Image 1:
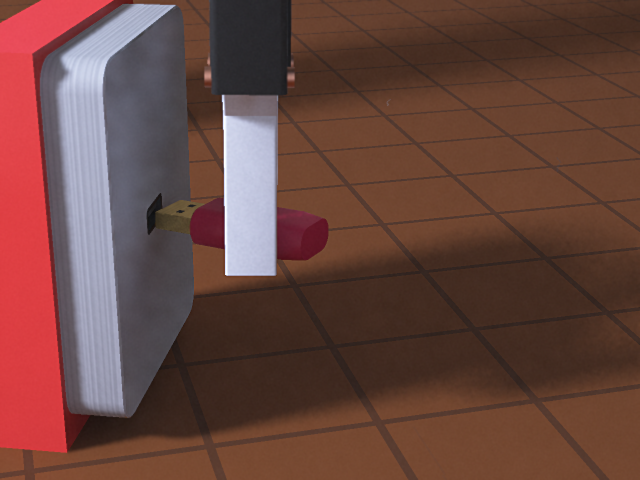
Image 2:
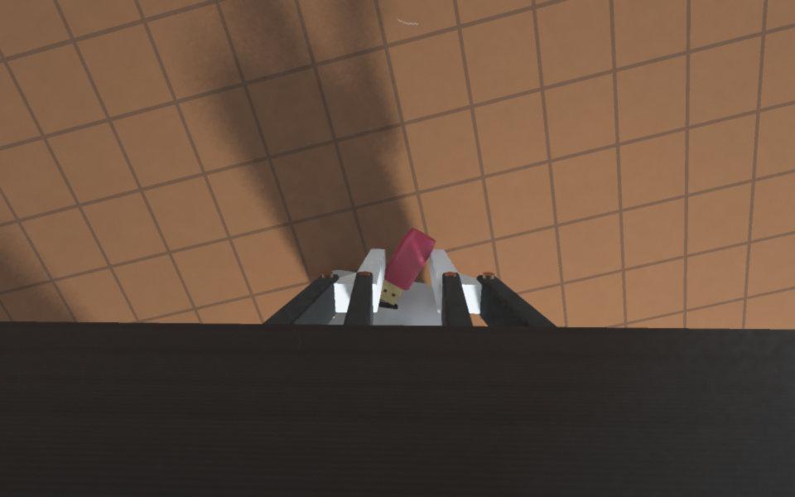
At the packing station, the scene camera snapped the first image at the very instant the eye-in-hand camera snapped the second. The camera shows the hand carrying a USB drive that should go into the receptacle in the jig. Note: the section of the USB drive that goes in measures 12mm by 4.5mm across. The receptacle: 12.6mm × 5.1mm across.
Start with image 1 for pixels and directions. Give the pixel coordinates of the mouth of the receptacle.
(154, 213)
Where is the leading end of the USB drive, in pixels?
(168, 213)
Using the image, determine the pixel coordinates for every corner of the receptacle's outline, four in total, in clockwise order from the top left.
(160, 196), (161, 214), (148, 231), (147, 213)
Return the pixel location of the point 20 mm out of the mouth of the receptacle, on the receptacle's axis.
(229, 217)
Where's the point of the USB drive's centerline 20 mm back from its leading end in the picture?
(233, 225)
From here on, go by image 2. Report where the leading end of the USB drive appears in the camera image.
(384, 299)
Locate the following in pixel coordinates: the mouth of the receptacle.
(385, 305)
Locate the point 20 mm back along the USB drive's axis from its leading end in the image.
(402, 270)
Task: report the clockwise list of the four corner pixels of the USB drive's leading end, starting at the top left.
(375, 292), (394, 302), (393, 305), (375, 296)
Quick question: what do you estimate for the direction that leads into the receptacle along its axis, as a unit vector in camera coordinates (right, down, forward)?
[-0.17, 0.95, 0.26]
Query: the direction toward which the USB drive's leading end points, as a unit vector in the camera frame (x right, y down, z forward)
[-0.49, 0.83, 0.25]
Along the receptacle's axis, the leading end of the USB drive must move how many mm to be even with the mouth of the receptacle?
3 mm
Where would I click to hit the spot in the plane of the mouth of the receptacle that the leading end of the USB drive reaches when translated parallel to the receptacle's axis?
(383, 304)
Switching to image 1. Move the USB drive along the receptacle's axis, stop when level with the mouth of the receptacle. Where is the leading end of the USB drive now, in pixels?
(155, 213)
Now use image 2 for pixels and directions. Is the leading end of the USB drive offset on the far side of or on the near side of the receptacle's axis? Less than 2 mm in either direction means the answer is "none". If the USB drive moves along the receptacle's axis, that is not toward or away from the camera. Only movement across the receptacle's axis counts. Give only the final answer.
none
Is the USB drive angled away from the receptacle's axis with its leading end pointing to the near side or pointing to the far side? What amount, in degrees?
1° to the far side
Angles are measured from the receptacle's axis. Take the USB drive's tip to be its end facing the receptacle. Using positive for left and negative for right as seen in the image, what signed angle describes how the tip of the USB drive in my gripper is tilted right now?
19°
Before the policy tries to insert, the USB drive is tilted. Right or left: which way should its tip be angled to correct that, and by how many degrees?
Right, 19 degrees
